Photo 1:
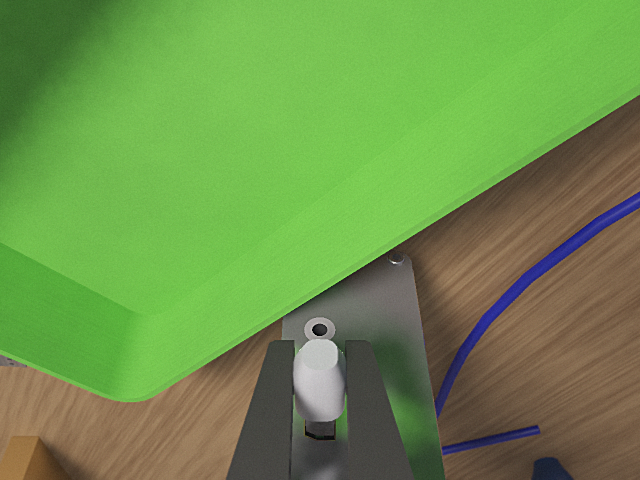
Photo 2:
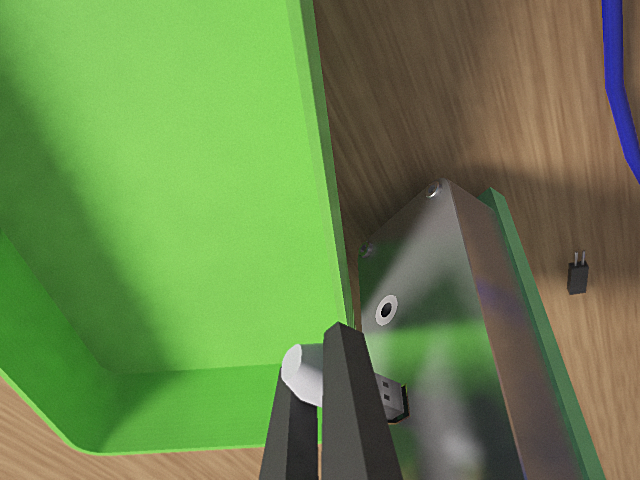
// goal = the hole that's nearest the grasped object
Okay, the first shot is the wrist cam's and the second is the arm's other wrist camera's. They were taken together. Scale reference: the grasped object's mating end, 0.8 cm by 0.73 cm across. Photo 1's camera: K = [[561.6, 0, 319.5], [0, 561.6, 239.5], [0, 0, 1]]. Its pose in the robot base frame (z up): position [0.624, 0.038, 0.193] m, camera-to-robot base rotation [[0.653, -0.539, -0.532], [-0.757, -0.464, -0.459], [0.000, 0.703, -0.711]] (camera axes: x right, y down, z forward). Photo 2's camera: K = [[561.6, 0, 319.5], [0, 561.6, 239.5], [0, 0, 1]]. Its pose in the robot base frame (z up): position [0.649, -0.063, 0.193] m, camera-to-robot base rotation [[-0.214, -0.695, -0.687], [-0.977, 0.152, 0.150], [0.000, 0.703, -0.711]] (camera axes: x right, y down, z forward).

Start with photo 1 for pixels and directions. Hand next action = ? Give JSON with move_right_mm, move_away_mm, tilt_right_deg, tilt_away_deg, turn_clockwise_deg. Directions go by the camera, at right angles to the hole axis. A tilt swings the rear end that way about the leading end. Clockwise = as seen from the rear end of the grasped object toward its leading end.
{"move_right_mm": 0.0, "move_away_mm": -0.3, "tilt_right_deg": 0, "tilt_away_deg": 0, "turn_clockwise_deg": 0}

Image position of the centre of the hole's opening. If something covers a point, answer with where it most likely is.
(319, 424)

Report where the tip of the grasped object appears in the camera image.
(319, 421)

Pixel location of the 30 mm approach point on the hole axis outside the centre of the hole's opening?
(319, 362)

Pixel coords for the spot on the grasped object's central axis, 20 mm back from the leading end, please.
(319, 381)

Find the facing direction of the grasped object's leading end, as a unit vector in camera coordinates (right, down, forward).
[0.00, 0.71, 0.70]

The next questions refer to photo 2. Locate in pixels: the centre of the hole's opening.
(396, 406)

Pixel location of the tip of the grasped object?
(393, 403)

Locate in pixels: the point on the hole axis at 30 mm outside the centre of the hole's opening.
(301, 367)

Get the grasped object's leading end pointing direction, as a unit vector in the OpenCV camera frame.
[0.80, 0.43, 0.43]

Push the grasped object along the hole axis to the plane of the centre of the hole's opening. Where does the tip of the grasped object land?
(396, 405)

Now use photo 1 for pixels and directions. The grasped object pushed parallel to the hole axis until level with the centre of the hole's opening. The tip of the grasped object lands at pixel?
(319, 423)
